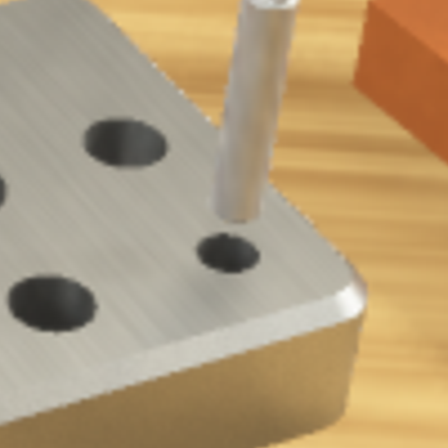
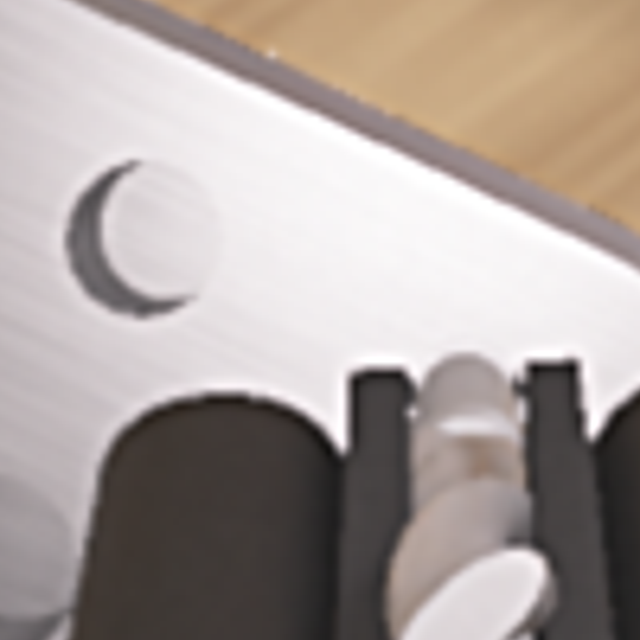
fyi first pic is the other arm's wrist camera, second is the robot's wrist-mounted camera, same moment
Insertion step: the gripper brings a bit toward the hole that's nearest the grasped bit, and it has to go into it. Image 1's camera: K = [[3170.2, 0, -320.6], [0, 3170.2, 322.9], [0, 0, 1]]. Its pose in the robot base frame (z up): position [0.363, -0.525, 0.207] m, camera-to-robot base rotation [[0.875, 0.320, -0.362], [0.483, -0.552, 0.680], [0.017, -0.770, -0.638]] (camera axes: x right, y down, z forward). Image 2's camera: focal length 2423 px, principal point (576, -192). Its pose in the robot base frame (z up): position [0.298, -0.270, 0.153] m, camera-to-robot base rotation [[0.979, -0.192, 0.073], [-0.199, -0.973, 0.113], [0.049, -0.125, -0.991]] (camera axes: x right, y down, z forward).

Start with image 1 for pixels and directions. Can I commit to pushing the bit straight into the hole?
Yes. It's lined up and straight, so guide it straight in.
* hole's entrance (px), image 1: (227, 253)
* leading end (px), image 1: (235, 210)
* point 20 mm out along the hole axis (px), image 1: (254, 86)
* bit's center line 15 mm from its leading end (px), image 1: (256, 83)
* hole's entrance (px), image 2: (464, 391)
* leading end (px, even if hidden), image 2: (465, 400)
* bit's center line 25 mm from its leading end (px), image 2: (467, 465)
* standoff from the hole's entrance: 5.2 mm
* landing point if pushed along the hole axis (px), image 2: (464, 389)
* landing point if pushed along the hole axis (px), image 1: (228, 252)
